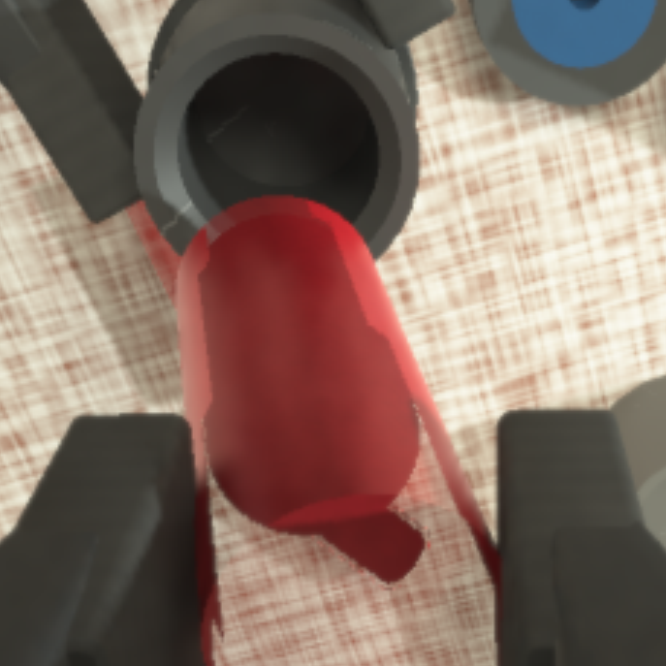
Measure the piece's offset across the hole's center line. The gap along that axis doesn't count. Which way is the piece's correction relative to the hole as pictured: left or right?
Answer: Left
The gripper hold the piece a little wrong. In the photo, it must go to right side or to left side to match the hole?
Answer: Left side
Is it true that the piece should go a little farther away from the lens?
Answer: No
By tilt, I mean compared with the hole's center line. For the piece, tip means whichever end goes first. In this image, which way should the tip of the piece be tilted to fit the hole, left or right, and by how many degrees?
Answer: Right, 6 degrees
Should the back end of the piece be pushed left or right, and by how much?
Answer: Left, 6°
